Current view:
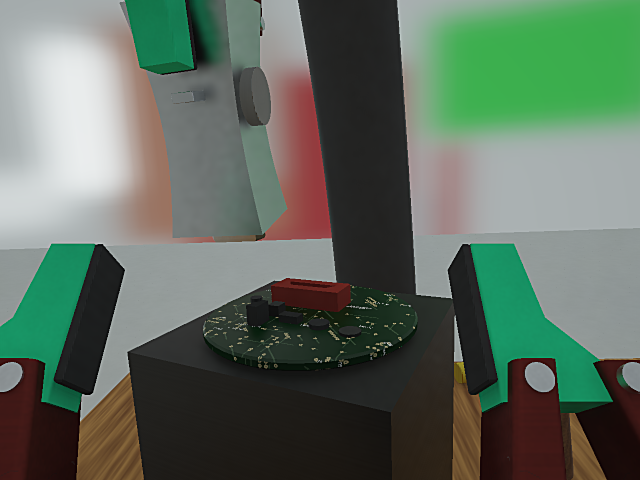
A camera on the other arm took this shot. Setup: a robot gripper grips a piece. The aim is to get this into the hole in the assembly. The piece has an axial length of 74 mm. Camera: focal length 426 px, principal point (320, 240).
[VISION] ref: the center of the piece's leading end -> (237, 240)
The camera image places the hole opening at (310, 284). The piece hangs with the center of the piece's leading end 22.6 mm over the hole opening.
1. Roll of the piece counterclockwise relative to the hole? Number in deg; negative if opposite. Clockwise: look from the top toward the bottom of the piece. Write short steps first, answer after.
Across its bottom, its midline runs from (213, 241) to (261, 239)
Matched to the hole, that would run from (216, 238) to (258, 241)
So it's rolled about 15° counterclockwise
So: +15
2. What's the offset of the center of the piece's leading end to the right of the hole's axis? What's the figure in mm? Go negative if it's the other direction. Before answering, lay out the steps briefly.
Bottom at (237, 240), hole at (310, 284)
Gap along the axis ≈ 22.6 mm
Pushed straight in, it lands at (242, 302)
Its miss has a component of 68.9 px left
Scale that way ≈ 2.66 px/mm
Offset = 68.9 / 2.66 = 25.9 mm
So: -25.9
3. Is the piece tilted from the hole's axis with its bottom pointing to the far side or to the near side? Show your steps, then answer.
If it were straight, the piece would be seen about 80° from end-on
It's seen about 72° from end-on
Its top leans 80 - 72 = 8° to the near side, so its bottom points to the far side
So: Far side
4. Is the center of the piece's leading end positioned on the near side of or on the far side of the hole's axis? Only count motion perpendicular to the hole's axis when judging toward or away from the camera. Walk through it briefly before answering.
Bottom at (237, 240), hole at (310, 284)
Gap along the axis ≈ 22.6 mm
Pushed straight in, it lands at (242, 302)
Its miss has a component of 12.4 px to the near side
Scale that way ≈ 0.78 px/mm
Offset = 12.4 / 0.78 = 15.9 mm
So: Near side
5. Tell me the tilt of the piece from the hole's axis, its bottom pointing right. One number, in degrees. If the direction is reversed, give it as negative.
+4
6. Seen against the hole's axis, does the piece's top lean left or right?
Left
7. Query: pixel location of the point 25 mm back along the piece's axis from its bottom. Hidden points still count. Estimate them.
(224, 168)
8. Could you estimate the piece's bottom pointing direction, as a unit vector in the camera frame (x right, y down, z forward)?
[0.10, 0.94, 0.33]
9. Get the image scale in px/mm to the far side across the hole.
0.7
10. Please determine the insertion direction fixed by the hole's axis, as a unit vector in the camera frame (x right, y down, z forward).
[0.04, 0.98, 0.18]
